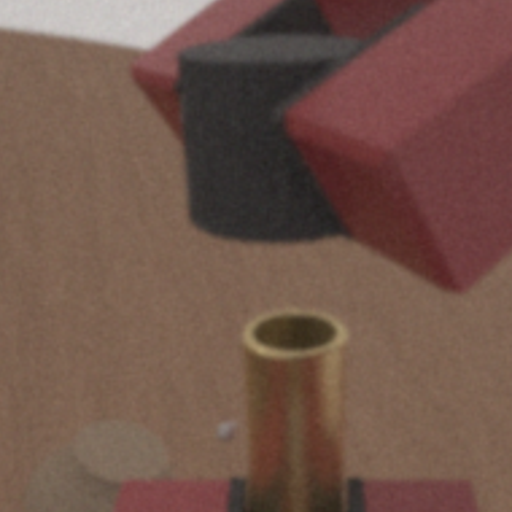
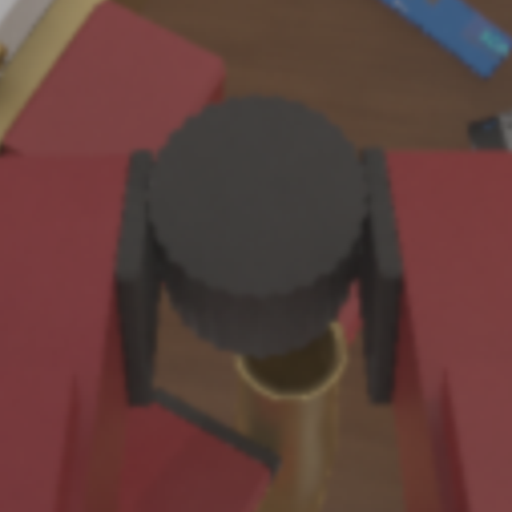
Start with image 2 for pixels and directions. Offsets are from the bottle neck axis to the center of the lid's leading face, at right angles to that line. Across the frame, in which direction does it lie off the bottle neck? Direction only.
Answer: left
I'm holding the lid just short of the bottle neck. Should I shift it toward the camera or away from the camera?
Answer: I should shift it toward the camera.
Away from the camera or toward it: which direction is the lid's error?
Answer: Away from the camera.
